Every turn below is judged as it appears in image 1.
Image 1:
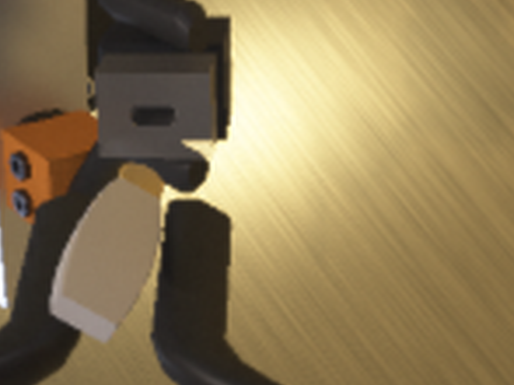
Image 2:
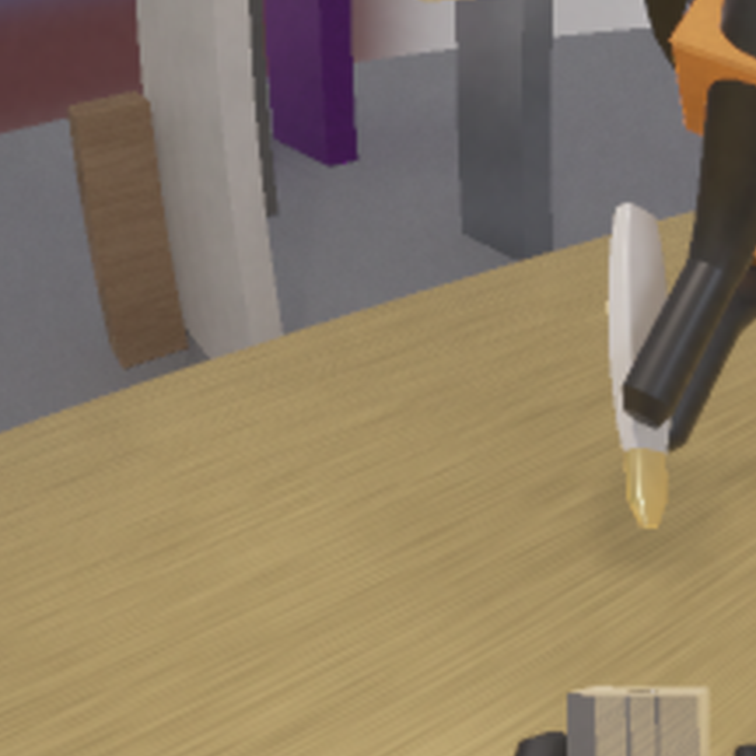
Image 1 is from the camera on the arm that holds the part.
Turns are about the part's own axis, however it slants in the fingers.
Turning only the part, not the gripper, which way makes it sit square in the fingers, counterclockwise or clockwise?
Counterclockwise

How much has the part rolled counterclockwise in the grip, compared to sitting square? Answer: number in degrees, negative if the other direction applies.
-30
